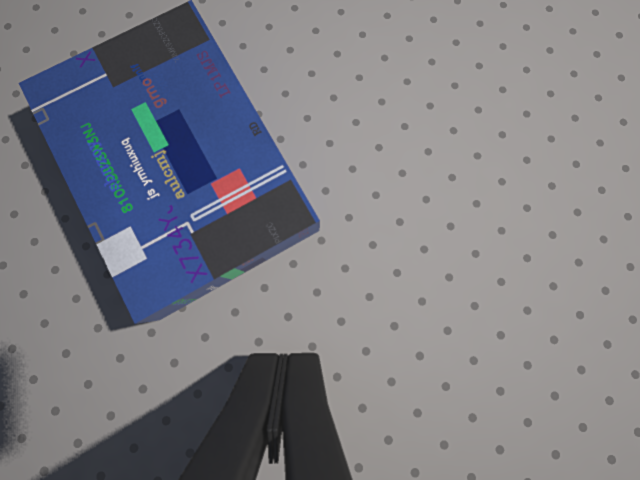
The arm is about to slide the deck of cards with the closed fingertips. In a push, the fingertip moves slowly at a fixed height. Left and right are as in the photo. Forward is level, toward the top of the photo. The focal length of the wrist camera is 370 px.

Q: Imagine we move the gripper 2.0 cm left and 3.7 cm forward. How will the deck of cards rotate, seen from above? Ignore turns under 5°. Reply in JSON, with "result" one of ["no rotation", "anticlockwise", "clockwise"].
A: {"result": "no rotation"}
